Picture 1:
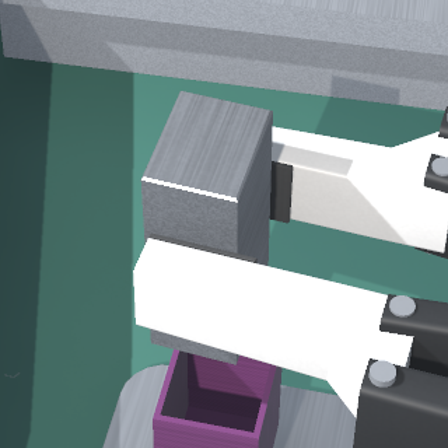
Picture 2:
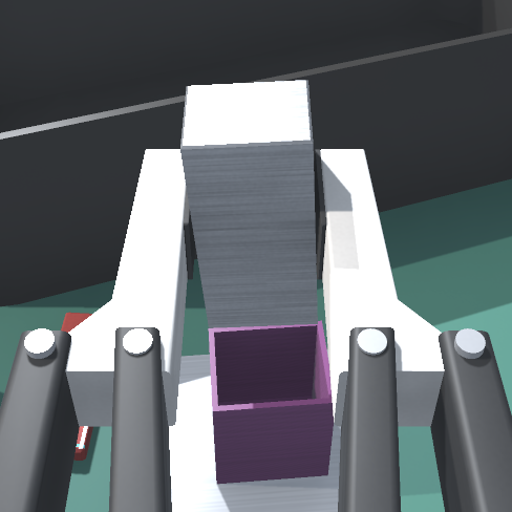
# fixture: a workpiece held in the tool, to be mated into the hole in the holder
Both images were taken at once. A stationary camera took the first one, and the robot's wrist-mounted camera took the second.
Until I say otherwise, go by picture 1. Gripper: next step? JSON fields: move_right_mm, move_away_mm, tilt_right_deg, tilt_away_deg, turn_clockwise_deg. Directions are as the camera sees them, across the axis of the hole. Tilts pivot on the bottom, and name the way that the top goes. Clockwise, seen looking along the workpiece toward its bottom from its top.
{"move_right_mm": 2.1, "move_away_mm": 1.2, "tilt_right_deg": 1, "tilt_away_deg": 4, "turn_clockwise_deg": -5}

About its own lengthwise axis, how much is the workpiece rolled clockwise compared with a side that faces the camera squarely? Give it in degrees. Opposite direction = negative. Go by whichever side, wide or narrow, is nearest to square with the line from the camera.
18
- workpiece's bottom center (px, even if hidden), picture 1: [210, 310]
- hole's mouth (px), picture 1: [219, 376]
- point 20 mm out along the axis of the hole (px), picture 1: [220, 317]
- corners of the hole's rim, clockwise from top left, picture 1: [187, 324], [276, 340], [253, 432], [160, 414]
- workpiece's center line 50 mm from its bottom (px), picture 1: [208, 147]
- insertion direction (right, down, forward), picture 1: [0.00, 0.70, 0.71]
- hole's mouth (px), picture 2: [269, 363]
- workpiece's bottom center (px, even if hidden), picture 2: [262, 293]
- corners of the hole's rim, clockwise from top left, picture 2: [214, 332], [317, 325], [329, 397], [218, 405]
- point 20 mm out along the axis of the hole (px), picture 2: [270, 310]
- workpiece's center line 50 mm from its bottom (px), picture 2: [247, 117]
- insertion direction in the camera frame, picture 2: [0.00, 0.76, 0.65]
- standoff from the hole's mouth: 24 mm
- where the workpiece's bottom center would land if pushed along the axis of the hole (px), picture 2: [262, 357]
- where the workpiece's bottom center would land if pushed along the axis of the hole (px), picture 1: [209, 381]

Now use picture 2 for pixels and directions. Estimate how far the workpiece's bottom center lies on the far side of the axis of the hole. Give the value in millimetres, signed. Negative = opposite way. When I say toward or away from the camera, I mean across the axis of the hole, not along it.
2

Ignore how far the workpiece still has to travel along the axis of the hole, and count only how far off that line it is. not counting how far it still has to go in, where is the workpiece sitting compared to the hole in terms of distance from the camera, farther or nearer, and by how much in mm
farther, 2 mm
